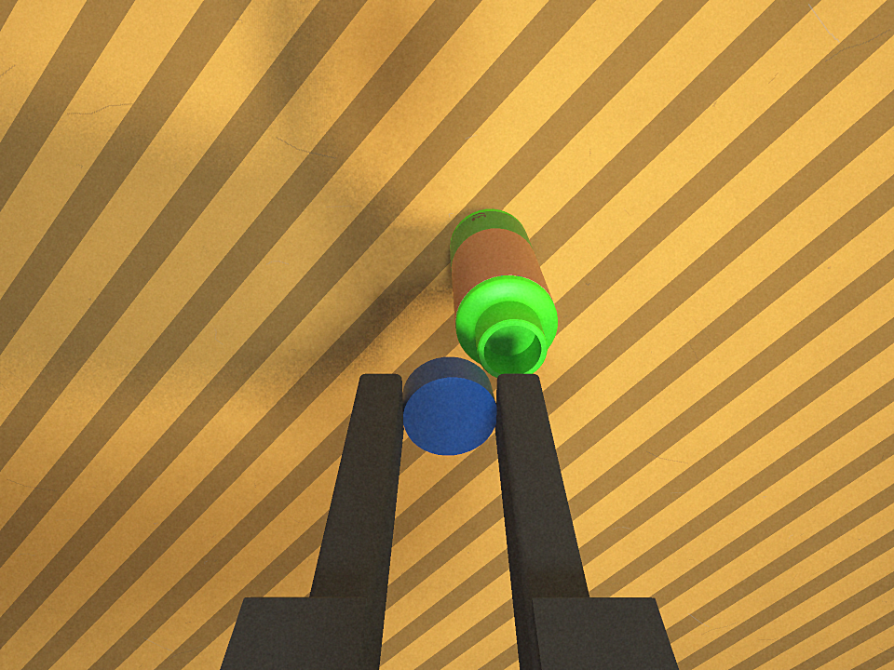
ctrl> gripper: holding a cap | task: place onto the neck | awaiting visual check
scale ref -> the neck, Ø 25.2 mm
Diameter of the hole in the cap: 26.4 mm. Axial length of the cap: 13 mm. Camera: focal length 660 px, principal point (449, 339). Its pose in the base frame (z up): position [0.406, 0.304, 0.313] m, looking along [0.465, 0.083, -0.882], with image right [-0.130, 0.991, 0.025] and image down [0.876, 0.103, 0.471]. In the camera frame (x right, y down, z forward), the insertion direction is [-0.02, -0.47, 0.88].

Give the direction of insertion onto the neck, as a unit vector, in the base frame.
[0.00, 0.00, -1.00]

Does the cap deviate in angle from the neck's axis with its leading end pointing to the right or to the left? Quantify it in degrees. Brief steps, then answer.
Leading end at (447, 395)
10 mm back along its center line: (449, 412)
If it were straight, that would be at (448, 413)
The difference has a component of 1.7 px to the right
At about 3.23 px/mm, that's 1.7 / 3.23 = 0.5 mm
Its back end leans asin(0.5 / 10) = 3° that way, so its leading end points to the left
=> Left, 3°

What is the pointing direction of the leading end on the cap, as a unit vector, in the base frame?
[0.01, -0.05, -1.00]

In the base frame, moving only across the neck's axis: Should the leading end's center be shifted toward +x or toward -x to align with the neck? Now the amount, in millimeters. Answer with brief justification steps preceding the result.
Move to the right ≈ 23.9 mm, along [-0.26, 0.96, 0.00]
Move away from the viewer ≈ 2.2 mm, along [0.96, 0.26, 0.00]
x: 23.9 × -0.26 + 2.2 × 0.96 = -4.1 mm
=> -x, 4.1 mm

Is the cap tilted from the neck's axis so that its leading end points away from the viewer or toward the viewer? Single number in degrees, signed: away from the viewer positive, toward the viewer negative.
0

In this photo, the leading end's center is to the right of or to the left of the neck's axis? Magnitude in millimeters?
Left, 23.9 mm

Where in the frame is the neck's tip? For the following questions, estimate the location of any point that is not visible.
(512, 351)

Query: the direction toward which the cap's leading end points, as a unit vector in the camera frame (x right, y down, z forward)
[-0.08, -0.47, 0.88]

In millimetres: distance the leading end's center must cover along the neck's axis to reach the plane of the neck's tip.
26.7 mm

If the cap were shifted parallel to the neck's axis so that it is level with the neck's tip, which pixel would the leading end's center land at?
(445, 354)

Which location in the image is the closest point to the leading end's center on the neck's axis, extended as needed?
(521, 391)

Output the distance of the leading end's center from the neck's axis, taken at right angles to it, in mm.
24.0 mm
